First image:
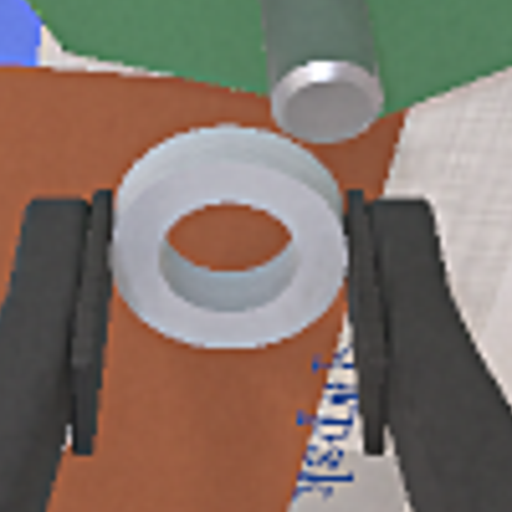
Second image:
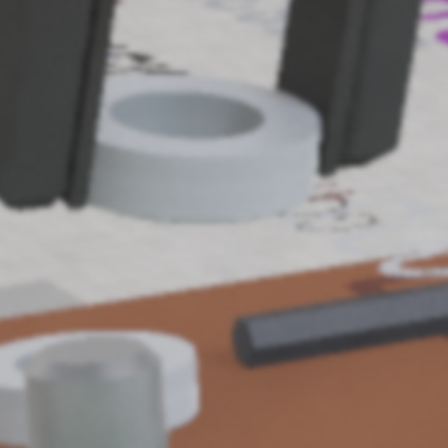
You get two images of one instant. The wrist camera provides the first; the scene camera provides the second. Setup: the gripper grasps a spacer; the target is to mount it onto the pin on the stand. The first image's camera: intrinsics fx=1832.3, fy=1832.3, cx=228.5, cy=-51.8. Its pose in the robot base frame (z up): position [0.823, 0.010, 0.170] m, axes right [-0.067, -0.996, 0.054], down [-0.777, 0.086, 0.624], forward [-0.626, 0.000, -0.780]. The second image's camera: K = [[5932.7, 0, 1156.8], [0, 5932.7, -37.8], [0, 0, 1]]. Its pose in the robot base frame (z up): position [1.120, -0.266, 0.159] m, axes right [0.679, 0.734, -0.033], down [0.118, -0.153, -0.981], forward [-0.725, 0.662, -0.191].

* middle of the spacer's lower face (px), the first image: (229, 218)
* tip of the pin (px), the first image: (328, 111)
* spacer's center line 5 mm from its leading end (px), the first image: (228, 251)
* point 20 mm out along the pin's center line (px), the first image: (348, 255)
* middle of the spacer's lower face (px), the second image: (182, 181)
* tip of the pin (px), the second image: (91, 349)
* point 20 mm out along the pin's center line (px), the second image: (76, 124)
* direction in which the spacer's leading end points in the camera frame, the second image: [-0.11, 0.96, 0.27]
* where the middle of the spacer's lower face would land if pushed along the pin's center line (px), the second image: (191, 321)
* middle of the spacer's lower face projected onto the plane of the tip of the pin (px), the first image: (222, 130)
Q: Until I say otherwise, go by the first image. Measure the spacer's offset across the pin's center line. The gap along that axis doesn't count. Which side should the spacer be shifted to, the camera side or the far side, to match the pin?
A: The camera side, 1.2 mm.
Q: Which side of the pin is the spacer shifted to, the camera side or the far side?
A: The far side, 1.2 mm.
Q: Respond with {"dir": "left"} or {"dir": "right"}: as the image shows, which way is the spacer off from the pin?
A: {"dir": "left"}
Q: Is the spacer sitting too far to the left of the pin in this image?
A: Yes
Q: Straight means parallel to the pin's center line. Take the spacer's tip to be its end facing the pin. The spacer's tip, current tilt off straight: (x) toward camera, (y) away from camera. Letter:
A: y
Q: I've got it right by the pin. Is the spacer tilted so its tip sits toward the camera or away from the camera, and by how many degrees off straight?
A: Tip away from the camera, 9°
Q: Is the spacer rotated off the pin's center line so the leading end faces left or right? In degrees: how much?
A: 3 degrees right
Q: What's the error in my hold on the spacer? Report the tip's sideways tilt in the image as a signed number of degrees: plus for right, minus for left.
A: 3°
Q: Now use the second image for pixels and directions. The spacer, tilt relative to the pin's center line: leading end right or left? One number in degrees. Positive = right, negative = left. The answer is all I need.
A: -7
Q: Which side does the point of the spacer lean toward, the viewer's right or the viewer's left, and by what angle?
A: The viewer's left, 7°
